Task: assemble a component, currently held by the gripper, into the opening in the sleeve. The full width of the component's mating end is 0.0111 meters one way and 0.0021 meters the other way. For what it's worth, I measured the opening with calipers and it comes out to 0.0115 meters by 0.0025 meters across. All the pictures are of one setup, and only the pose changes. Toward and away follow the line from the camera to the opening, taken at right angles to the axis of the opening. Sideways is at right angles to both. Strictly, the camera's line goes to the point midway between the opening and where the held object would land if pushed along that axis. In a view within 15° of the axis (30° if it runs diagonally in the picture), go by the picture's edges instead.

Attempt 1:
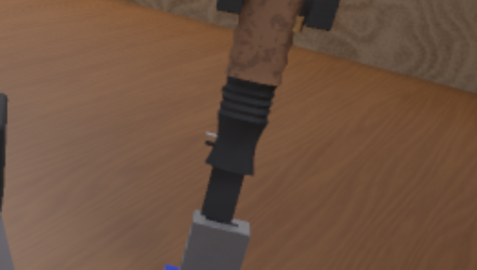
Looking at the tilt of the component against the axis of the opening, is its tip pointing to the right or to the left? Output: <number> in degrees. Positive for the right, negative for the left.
1

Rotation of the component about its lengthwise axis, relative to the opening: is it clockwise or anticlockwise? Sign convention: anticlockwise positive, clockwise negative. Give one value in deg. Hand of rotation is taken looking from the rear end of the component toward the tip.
-12

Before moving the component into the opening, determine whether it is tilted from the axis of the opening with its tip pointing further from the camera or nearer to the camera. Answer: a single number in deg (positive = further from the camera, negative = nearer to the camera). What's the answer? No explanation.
-6
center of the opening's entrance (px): x=222, y=221

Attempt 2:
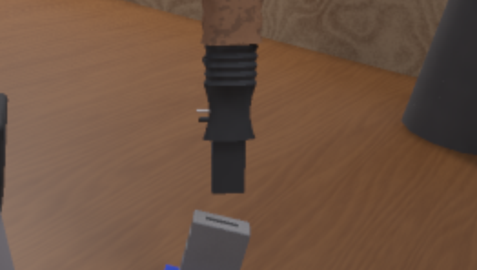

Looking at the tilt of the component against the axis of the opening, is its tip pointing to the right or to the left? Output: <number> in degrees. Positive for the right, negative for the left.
13

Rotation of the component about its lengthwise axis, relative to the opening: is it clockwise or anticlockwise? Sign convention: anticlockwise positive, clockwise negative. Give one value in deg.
10

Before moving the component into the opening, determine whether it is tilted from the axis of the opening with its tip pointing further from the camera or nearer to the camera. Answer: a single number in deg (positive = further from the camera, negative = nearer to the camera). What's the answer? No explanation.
-5

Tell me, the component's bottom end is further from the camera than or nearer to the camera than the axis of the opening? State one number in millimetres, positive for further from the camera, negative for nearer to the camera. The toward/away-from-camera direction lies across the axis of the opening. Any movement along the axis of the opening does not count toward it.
-3.8
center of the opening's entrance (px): x=222, y=221

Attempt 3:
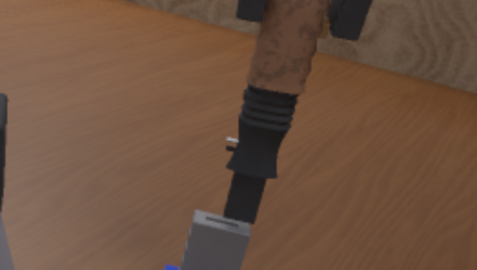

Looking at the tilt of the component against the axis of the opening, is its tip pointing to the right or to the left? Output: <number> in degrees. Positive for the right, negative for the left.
1

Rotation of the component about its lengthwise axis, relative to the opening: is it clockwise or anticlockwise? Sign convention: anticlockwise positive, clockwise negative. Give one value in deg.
-1

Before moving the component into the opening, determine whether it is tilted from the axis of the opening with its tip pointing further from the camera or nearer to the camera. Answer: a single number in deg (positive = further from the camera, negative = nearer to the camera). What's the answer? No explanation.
2

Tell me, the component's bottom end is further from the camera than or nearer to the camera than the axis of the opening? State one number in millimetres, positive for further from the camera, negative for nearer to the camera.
2.3
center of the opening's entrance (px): x=222, y=221

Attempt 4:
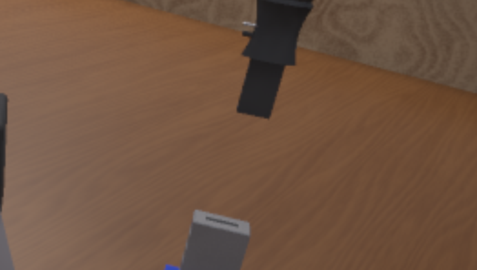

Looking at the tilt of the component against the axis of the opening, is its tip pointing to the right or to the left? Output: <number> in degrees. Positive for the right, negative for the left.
0

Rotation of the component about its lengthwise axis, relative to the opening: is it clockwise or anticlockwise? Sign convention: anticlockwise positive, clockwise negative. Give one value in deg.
0

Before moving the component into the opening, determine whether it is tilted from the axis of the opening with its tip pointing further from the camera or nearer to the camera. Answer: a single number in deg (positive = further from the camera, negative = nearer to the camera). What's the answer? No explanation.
0

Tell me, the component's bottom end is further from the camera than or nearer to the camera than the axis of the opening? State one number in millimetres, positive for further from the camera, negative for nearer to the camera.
0.0
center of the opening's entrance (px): x=222, y=221

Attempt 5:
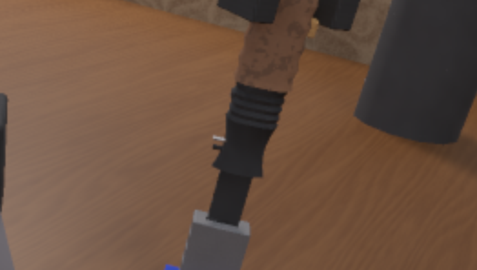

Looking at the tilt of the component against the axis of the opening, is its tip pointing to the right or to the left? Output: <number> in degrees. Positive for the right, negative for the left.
0

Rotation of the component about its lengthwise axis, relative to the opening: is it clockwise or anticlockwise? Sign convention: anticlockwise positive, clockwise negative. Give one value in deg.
0

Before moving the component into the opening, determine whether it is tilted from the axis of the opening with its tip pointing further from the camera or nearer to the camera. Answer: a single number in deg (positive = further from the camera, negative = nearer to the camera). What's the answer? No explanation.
0

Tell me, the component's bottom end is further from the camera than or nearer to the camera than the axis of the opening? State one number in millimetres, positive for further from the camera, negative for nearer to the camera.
-0.1
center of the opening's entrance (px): x=222, y=221

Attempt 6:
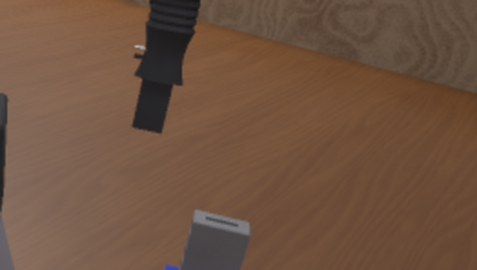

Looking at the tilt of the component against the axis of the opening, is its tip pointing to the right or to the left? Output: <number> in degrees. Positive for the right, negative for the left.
0

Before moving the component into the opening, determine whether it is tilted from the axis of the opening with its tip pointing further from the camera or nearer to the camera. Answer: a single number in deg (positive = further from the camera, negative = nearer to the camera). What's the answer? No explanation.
0

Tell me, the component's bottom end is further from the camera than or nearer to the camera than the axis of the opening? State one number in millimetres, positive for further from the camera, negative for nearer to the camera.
8.2
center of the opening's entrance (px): x=222, y=221

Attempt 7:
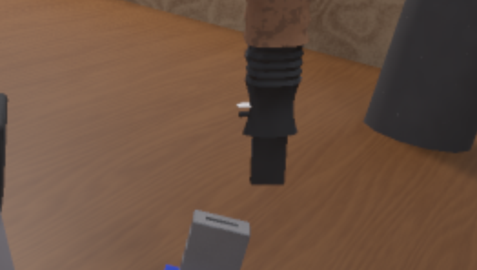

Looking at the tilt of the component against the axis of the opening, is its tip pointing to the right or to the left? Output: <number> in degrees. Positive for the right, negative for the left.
11

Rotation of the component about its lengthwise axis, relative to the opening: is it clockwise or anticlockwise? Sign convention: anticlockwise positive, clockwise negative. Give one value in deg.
6

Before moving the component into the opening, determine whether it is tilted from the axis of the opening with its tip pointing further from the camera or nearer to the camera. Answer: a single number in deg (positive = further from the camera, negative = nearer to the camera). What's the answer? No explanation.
8

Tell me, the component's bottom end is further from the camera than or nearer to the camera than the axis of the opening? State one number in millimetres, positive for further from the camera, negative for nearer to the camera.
-0.3
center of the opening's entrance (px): x=222, y=221
